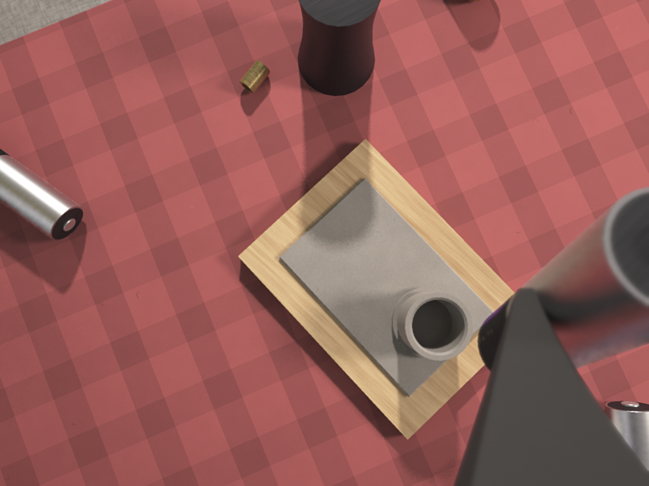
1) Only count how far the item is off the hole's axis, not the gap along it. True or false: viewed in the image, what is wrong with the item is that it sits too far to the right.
True
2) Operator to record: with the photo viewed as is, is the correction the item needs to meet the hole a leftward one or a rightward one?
Leftward
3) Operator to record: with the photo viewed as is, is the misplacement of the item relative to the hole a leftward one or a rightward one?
Rightward
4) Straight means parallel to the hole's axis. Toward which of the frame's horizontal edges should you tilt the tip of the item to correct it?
Toward the top edge
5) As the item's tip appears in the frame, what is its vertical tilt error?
Tip tilted down
